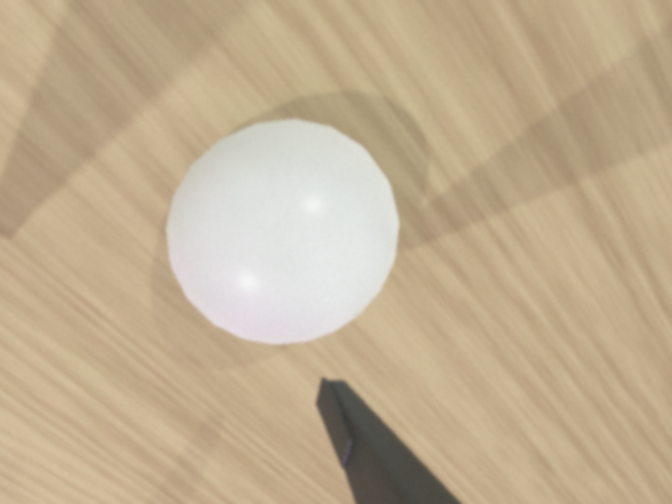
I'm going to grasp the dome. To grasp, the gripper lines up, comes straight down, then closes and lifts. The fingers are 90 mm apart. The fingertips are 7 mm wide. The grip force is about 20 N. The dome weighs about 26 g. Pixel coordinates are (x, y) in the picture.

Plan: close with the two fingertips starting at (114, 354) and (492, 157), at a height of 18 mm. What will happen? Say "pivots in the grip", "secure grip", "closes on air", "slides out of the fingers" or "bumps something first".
slides out of the fingers
